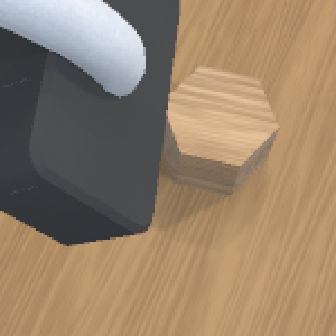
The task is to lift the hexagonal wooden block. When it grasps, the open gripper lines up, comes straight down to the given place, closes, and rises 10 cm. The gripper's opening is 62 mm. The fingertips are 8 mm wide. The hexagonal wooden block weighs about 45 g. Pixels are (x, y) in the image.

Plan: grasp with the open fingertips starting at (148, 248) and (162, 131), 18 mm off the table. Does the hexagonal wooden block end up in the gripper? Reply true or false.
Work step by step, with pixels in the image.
Way in: a finger hits the hexagonal wooden block at (171, 114).
Answer: false
